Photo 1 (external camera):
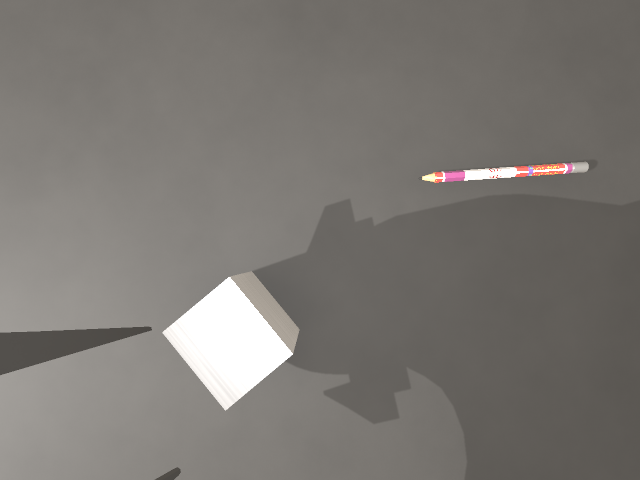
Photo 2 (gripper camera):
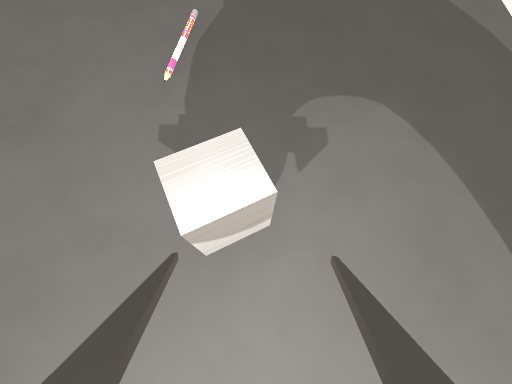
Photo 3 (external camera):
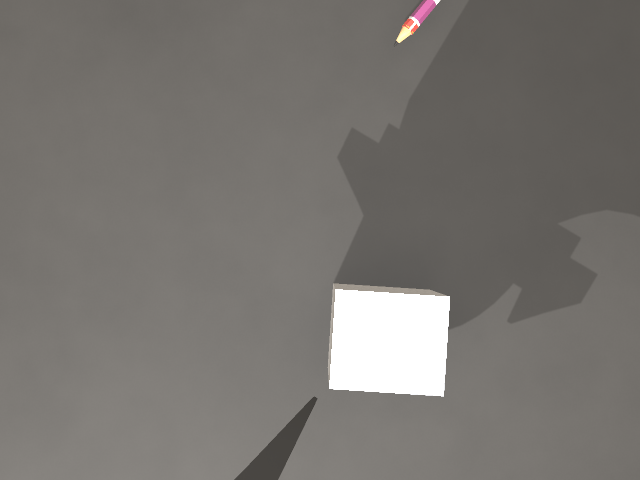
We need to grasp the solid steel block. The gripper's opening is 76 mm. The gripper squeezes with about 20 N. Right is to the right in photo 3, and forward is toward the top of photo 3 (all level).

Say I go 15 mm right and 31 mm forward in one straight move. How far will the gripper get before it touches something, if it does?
About 15 mm
